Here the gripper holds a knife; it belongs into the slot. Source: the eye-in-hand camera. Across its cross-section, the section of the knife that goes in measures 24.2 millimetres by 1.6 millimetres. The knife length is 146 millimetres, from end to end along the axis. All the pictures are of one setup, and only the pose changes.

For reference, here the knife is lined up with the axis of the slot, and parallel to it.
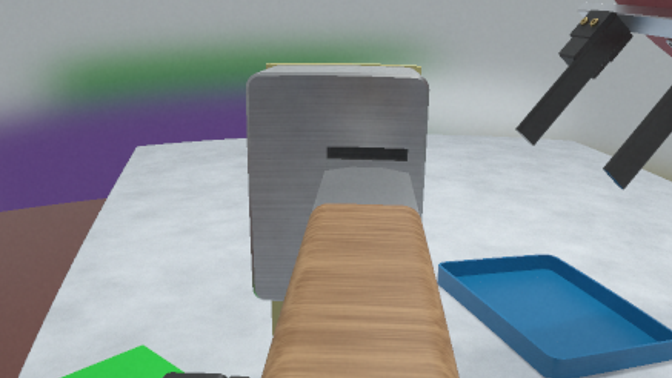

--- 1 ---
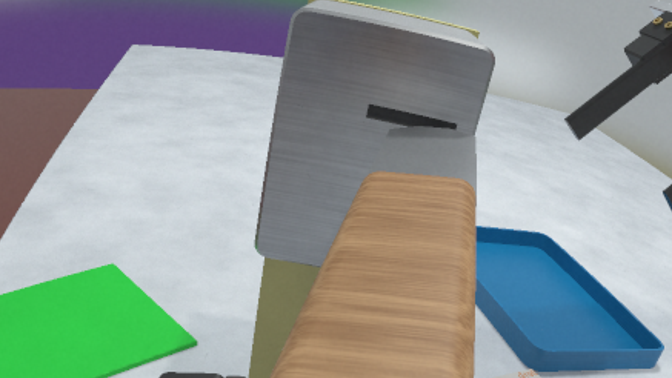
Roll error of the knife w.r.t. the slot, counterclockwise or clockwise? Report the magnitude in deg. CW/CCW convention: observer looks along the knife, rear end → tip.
10° counterclockwise
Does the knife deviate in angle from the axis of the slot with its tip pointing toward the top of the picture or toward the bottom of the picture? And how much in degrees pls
0°
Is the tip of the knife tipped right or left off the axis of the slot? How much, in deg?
7° right
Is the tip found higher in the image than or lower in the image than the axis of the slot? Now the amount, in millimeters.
1 mm lower
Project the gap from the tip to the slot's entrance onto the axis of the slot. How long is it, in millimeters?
Can't tell exactly when looking along the axis: roughly 0 to 16 mm. A look from the side would settle it.

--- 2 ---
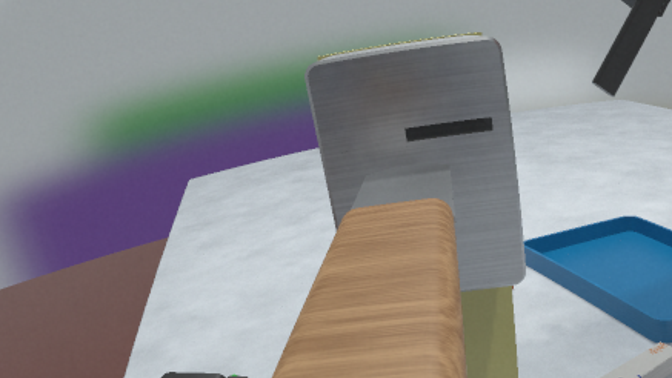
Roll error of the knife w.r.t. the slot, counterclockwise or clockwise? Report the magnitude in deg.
0°
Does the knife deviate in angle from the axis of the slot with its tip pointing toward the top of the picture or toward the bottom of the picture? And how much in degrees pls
0°
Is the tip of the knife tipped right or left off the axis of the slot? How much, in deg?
3° right
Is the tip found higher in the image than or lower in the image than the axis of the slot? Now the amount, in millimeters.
11 mm lower
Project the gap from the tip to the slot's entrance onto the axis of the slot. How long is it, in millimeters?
Can't tell exactly when looking along the axis: roughly 0 to 20 mm. A look from the side would settle it.

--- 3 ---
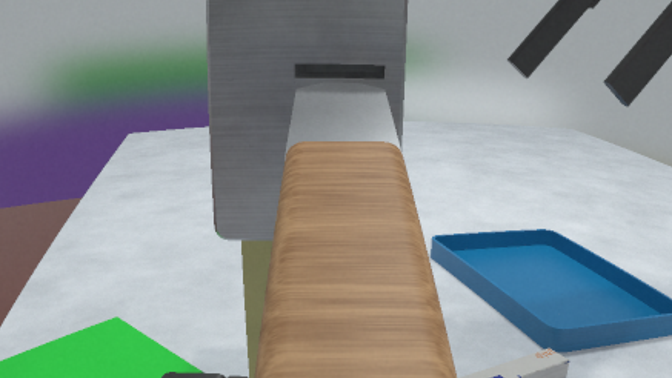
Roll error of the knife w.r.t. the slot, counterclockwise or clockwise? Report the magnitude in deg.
0°
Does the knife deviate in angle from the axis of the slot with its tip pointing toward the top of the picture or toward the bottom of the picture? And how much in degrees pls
11° up
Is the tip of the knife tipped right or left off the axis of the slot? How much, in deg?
3° left
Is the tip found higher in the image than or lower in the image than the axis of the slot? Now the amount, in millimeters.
3 mm lower
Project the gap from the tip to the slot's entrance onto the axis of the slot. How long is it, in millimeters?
Can't tell exactly when looking along the axis: roughly 1 to 23 mm. A look from the side would settle it.

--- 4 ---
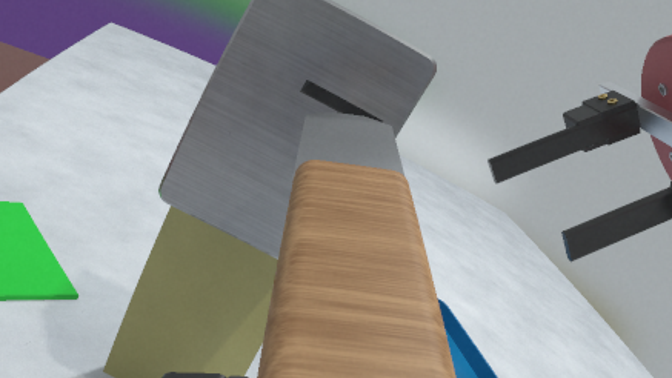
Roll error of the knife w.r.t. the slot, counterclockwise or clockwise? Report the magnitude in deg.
21° counterclockwise
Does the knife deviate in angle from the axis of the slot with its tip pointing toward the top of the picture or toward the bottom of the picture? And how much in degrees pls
7° up
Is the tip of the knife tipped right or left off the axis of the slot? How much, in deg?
2° left
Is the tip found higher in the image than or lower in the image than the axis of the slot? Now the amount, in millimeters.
1 mm lower
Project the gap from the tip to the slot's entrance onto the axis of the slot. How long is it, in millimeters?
Can't tell exactly when looking along the axis: roughly 2 to 23 mm. A look from the side would settle it.

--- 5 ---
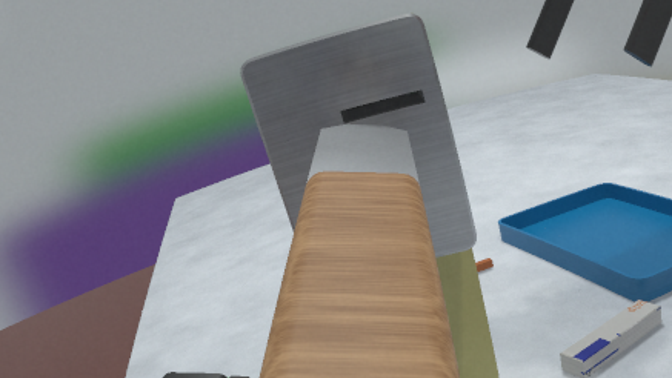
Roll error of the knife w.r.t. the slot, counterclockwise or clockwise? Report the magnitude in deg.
17° clockwise
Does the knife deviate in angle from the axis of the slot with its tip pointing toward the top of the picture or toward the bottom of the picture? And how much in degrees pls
6° up
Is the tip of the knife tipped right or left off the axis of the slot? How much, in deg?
0°
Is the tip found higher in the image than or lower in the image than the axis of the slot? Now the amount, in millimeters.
4 mm lower
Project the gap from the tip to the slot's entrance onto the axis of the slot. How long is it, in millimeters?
Can't tell exactly when looking along the axis: roughly 9 to 31 mm. A look from the side would settle it.

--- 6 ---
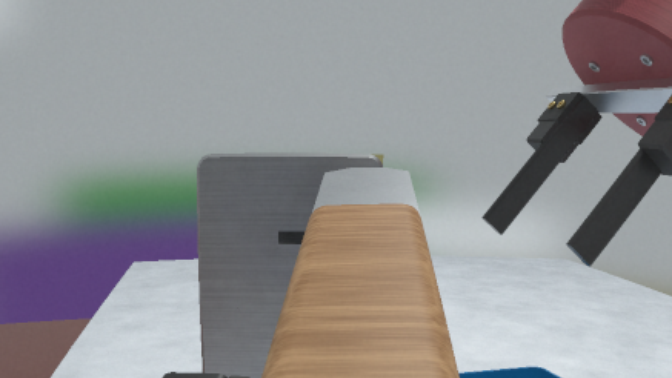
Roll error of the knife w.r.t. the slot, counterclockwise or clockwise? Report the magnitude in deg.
3° counterclockwise
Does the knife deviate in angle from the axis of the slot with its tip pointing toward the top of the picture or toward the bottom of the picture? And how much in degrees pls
11° up
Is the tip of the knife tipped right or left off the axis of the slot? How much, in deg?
0°
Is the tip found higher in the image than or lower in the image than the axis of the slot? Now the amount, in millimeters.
23 mm higher
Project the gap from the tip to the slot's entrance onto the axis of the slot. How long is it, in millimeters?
Can't tell exactly when looking along the axis: roughly 1 to 23 mm. A look from the side would settle it.

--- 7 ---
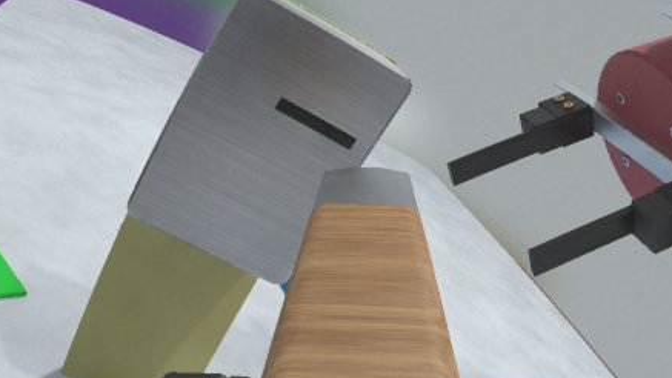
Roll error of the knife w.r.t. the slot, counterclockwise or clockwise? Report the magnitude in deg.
31° counterclockwise
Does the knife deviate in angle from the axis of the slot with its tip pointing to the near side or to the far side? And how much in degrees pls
7° to the far side
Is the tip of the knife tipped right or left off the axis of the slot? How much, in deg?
5° right
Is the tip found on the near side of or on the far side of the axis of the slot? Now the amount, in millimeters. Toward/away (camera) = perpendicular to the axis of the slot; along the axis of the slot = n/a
16 mm to the far side
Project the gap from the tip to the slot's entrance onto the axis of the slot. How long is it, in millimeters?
Can't tell exactly when looking along the axis: roughly 1 to 22 mm. A look from the side would settle it.
